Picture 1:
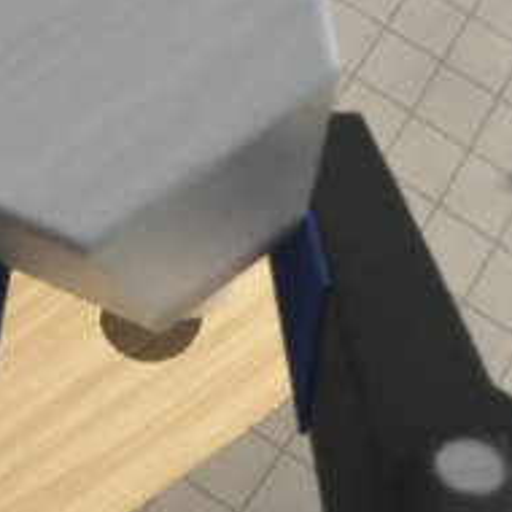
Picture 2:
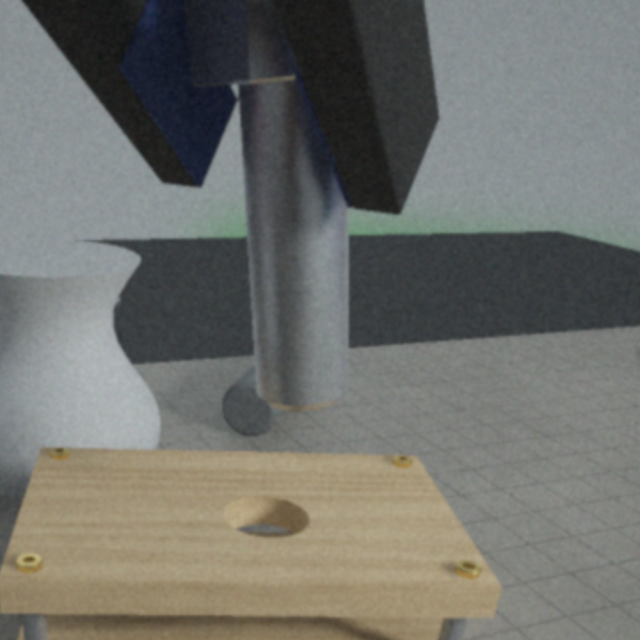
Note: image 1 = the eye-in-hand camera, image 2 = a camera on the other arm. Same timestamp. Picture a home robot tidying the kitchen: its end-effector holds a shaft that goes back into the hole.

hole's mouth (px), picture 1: [150, 311]
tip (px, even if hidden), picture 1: [182, 262]
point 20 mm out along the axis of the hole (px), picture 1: [151, 286]
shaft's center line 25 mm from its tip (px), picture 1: [169, 230]
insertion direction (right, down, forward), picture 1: [0.00, 0.42, 0.91]
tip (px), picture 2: [302, 397]
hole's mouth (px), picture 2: [266, 516]
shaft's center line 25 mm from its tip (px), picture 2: [298, 274]
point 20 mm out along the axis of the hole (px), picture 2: [274, 435]
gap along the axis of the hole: 29.2 mm
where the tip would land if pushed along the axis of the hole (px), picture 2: [288, 519]
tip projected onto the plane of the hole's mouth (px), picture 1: [176, 301]
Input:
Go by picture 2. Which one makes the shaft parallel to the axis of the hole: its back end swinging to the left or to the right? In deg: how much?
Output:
8° right
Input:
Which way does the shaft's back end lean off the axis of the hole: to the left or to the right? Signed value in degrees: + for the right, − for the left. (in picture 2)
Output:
-8
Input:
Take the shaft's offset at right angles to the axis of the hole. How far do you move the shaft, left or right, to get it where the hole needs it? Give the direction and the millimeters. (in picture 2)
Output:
5.1 mm left
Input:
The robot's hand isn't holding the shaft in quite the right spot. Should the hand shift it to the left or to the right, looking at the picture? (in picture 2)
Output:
It should shift it to the left.
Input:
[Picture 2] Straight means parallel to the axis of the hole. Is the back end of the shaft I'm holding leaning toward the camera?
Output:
Yes.
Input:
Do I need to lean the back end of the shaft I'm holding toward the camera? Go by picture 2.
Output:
No.
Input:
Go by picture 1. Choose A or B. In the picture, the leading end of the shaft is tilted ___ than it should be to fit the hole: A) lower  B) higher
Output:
B
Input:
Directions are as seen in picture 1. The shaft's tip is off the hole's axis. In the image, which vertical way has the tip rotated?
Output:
Up
